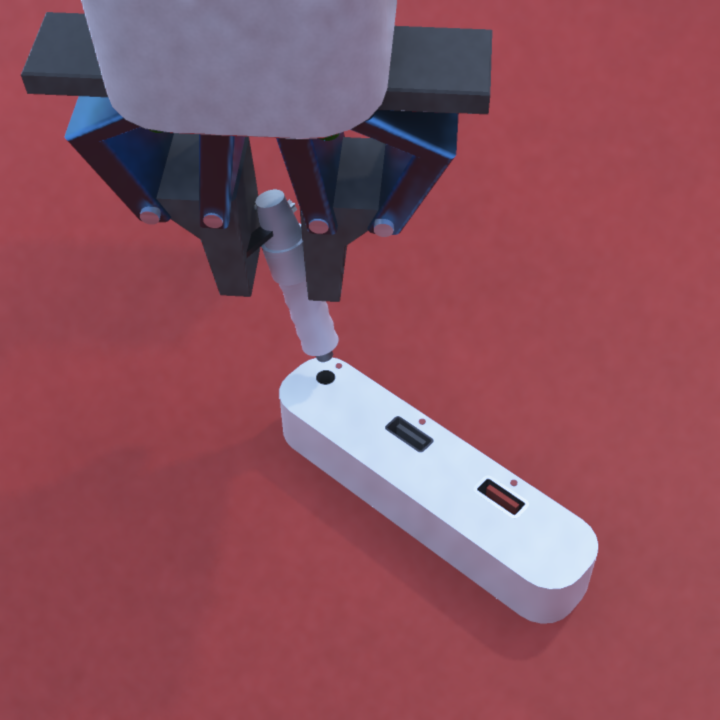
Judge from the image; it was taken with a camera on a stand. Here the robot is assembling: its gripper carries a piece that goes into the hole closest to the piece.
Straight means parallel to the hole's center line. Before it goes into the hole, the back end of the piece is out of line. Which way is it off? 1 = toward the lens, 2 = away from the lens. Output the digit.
2
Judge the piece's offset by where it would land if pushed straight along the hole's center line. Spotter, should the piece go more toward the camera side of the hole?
Yes
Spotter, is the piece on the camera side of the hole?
No
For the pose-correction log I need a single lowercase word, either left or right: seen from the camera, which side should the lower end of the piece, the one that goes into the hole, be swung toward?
left
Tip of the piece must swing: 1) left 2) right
1
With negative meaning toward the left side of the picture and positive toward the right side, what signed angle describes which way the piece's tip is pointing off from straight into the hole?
+12.0°
